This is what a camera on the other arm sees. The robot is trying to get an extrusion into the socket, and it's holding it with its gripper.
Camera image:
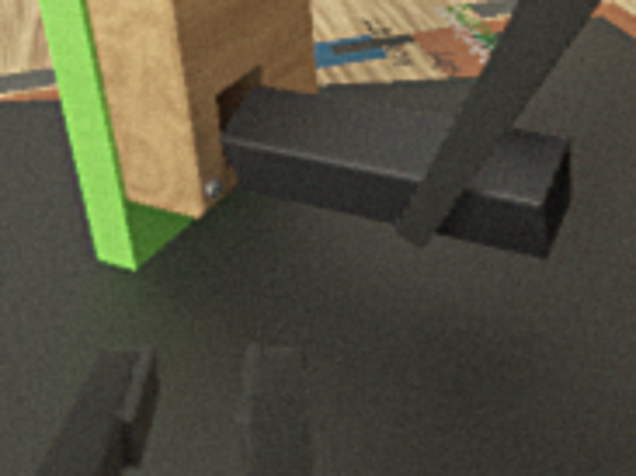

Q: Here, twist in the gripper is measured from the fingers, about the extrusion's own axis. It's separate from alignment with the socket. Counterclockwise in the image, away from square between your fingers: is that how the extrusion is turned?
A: Yes

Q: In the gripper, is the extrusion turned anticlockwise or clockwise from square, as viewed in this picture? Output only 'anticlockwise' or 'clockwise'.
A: anticlockwise

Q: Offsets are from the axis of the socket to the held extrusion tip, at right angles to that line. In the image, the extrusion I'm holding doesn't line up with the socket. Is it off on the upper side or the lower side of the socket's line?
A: lower

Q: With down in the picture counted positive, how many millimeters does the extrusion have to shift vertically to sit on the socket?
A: -4.9 mm

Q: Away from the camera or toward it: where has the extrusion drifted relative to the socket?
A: Away from it

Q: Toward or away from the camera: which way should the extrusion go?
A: Toward the camera

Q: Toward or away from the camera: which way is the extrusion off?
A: Away from the camera

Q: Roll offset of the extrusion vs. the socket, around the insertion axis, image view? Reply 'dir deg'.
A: ccw 20.1

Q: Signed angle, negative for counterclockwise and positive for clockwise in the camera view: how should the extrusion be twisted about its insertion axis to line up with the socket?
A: 20.1°

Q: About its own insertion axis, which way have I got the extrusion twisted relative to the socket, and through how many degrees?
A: Counterclockwise, through 20.1 degrees.
